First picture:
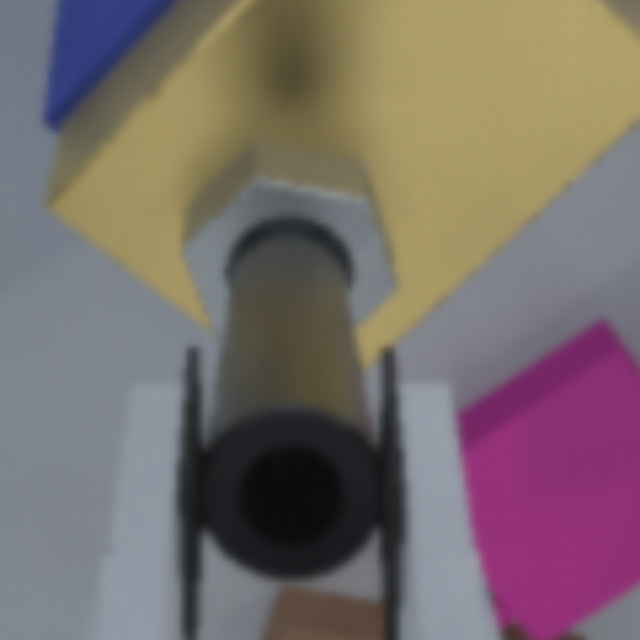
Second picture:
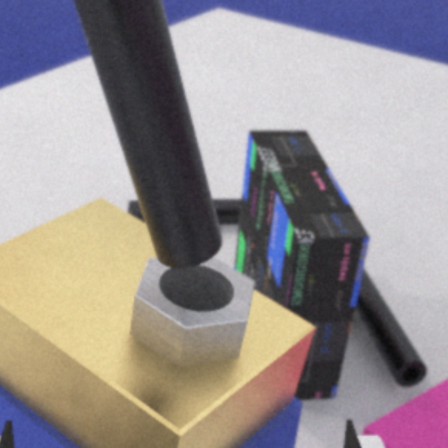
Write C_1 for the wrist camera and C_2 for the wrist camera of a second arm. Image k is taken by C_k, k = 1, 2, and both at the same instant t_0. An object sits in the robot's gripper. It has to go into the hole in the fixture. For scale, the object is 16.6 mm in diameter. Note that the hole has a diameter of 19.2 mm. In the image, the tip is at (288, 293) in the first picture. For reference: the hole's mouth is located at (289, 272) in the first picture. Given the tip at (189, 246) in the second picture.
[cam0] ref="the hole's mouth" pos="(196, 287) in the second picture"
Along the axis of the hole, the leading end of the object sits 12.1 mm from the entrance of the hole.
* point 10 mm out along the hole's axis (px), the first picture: (289, 308)
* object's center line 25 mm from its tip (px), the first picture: (289, 327)
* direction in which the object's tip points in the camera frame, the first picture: [-0.02, -0.10, 1.00]
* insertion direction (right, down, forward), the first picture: [-0.02, -0.46, 0.89]
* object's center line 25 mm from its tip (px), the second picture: (163, 156)
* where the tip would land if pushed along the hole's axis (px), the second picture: (182, 286)
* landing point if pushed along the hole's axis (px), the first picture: (288, 250)
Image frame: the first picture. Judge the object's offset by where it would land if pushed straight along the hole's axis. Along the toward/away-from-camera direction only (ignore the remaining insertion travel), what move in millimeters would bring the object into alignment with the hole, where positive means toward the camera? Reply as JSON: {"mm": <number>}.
{"mm": -3.7}
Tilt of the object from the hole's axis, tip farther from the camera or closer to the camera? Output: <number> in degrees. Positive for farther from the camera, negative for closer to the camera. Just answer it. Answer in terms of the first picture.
+22
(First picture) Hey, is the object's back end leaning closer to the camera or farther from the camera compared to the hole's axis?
closer
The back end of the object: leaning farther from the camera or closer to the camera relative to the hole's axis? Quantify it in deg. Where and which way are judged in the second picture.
3 deg closer
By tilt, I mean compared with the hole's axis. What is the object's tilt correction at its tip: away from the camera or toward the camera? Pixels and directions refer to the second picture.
The tip needs 3° toward the camera.
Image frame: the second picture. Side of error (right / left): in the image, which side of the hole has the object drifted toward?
Left
